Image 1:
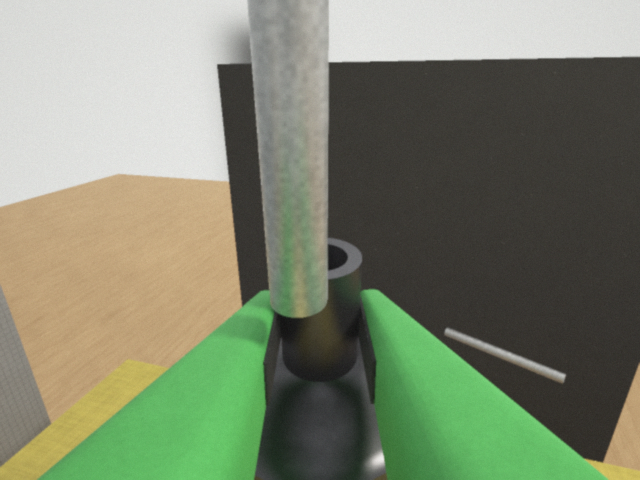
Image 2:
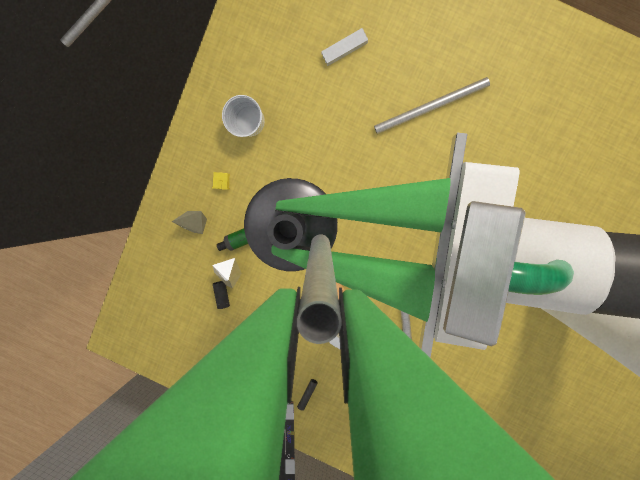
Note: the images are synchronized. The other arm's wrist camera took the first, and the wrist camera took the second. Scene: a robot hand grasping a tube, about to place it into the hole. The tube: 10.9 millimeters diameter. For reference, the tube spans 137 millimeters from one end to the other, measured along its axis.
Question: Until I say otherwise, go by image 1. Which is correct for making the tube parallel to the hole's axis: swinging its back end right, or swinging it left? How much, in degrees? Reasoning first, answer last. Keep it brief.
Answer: Leading end at [298, 299]
30 mm back along its center line: [293, 143]
If it were straight, that would be at [293, 142]
The difference has a component of 0.2 px right
At about 6.4 px/mm, that's 0.2 / 6.4 = 0.0 mm
Its back end leans asin(0.0 / 30) = 0° that way
Final answer: 0°

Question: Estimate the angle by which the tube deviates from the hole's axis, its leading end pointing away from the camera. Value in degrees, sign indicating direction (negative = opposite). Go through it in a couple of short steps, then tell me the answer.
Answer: Leading end at [298, 299]
30 mm back along its center line: [293, 143]
If it were straight, that would be at [293, 142]
The difference has a component of 0.3 px towards the camera
At about 1.53 px/mm, that's 0.3 / 1.53 = 0.2 mm
Its back end leans asin(0.2 / 30) = 0° that way
Final answer: 0

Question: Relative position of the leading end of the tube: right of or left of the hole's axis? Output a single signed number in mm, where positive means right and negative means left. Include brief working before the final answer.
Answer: Leading end at [298, 299], hole at [319, 256]
Gap along the axis ≈ 2.5 mm
Pushed straight in, it lands at [299, 310]
Its miss has a component of 20.8 px left
Scale that way ≈ 4.57 px/mm
Offset = 20.8 / 4.57 = 4.6 mm
Final answer: -4.6

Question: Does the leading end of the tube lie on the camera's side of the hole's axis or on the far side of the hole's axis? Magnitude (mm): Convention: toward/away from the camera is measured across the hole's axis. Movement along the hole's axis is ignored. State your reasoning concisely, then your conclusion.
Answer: Leading end at [298, 299], hole at [319, 256]
Gap along the axis ≈ 2.5 mm
Pushed straight in, it lands at [299, 310]
Its miss has a component of 52.8 px towards the camera
Scale that way ≈ 2.48 px/mm
Offset = 52.8 / 2.48 = 21.3 mm
Final answer: camera's side, 21.3 mm

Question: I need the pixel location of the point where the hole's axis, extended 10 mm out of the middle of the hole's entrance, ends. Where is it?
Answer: [319, 218]

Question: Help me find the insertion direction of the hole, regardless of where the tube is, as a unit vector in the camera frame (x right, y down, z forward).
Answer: [-0.01, 0.88, 0.47]

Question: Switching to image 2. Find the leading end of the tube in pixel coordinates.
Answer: [320, 243]

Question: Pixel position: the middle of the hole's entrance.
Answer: [285, 232]

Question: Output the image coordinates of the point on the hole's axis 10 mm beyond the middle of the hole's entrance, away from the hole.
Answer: [283, 234]

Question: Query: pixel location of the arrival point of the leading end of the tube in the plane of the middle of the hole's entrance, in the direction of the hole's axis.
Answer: [320, 243]

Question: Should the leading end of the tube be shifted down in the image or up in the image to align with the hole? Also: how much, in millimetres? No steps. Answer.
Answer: up, 6.5 mm

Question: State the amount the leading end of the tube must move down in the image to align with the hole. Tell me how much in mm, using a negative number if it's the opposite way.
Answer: -6.5
